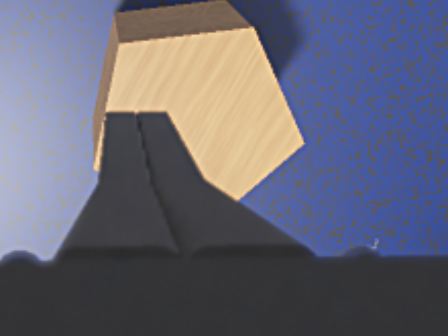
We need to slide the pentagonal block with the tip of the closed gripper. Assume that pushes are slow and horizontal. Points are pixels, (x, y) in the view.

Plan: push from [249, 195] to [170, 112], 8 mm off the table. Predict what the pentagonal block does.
It slides, and turns clockwise by about 30° (seen from above).
